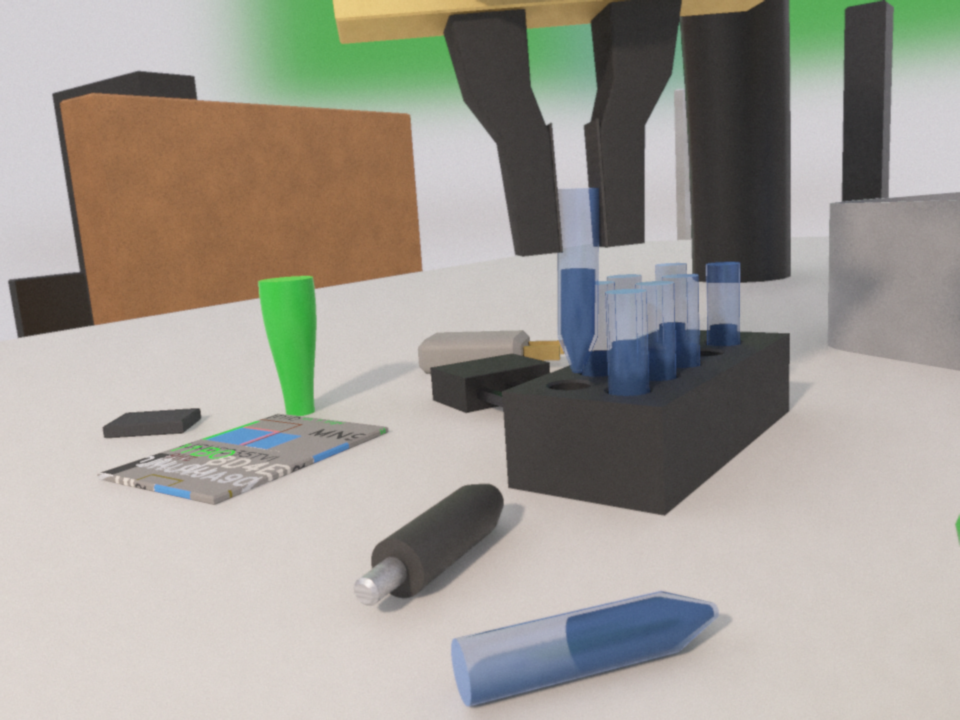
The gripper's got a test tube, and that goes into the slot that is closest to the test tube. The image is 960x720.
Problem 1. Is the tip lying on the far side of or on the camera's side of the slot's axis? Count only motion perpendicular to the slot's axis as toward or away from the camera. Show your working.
Tip at (577, 371), slot at (569, 384)
Gap along the axis ≈ 5.3 mm
Pushed straight in, it lands at (578, 392)
Its miss has a component of 8.3 px towards the camera
Scale that way ≈ 0.9 px/mm
Offset = 8.3 / 0.9 = 9.2 mm
Answer: camera's side

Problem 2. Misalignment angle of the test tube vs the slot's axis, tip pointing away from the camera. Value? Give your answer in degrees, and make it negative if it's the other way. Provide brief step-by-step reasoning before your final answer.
If it were straight, the test tube would be seen about 78° from end-on
It's seen about 77° from end-on
Its tail end leans 78 - 77 = 1° towards the camera, so its tip points away from the camera
Answer: 1

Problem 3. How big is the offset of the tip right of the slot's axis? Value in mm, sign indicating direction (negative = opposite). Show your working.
Tip at (577, 371), slot at (569, 384)
Gap along the axis ≈ 5.3 mm
Pushed straight in, it lands at (578, 392)
Its miss has a component of 8.6 px right
Scale that way ≈ 3.97 px/mm
Offset = 8.6 / 3.97 = 2.2 mm
Answer: 2.2

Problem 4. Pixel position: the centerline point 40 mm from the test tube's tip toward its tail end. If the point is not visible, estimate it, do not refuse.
(578, 207)

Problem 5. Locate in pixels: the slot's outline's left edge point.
(548, 385)

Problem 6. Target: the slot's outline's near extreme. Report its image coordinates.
(569, 389)

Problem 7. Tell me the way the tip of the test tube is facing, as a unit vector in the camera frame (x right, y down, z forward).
[0.02, 0.98, 0.21]

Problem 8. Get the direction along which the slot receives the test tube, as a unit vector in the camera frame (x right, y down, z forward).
[0.07, 0.98, 0.19]
